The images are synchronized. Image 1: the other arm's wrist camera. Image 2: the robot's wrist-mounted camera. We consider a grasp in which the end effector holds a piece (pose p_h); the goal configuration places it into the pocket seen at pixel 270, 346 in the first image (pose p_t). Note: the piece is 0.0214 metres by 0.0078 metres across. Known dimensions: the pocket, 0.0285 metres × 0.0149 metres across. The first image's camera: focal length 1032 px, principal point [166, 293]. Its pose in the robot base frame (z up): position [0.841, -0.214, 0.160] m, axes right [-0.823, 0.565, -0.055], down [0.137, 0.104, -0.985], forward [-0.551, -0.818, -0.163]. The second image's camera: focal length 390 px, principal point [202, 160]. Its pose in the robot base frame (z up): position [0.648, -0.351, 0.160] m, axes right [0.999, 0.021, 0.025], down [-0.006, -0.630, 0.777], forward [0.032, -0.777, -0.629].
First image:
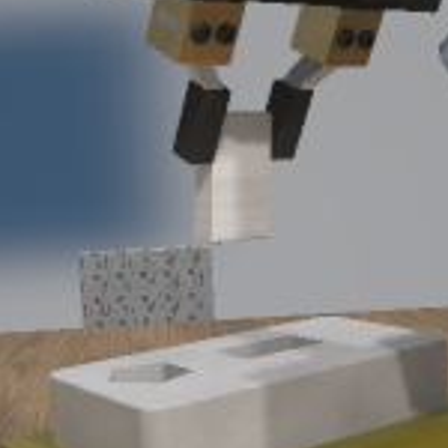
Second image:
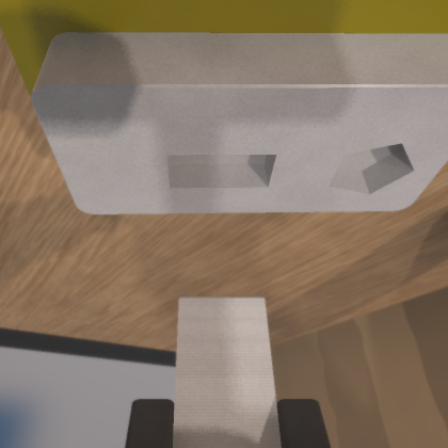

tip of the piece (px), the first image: [231, 239]
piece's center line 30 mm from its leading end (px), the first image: [234, 135]
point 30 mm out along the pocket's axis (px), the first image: [266, 241]
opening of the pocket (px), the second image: [220, 172]
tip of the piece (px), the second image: [221, 302]
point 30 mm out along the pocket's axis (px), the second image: [227, 278]
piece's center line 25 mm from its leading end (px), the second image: [224, 416]
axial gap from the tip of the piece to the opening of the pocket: 29.7 mm
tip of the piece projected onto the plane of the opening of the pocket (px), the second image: [215, 204]
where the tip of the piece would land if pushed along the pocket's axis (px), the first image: [236, 338]
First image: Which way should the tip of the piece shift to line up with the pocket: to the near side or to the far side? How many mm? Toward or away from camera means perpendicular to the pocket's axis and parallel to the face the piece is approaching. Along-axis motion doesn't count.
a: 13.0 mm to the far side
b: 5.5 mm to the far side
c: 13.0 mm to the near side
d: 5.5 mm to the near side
c
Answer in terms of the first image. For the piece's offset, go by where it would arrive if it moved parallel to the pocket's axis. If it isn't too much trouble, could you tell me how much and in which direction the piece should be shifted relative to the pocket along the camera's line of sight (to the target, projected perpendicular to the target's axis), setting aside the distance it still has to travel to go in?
13.0 mm toward the camera
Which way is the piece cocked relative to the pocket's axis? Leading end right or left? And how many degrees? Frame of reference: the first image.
left, 3.9°
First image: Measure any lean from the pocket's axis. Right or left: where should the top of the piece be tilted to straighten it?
left
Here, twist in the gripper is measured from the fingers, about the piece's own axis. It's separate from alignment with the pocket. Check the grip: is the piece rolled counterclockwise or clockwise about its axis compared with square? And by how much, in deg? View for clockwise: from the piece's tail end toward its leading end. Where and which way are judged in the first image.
0.0°
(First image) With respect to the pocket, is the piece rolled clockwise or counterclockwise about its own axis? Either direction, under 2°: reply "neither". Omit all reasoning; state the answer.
neither
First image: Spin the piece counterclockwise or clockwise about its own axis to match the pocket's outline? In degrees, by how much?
clockwise, 1.1°
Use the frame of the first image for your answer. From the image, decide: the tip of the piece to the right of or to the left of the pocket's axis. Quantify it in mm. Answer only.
left, 9.8 mm
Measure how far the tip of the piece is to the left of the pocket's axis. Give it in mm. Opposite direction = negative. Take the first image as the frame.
9.8
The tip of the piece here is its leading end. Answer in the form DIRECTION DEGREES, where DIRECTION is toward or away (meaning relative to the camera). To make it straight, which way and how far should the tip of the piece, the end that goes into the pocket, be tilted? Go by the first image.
toward 2.4
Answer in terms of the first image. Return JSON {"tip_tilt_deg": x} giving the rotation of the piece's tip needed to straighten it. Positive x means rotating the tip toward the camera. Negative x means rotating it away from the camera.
{"tip_tilt_deg": 2.4}
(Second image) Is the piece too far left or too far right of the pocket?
left
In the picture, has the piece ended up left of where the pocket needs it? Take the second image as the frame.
Yes
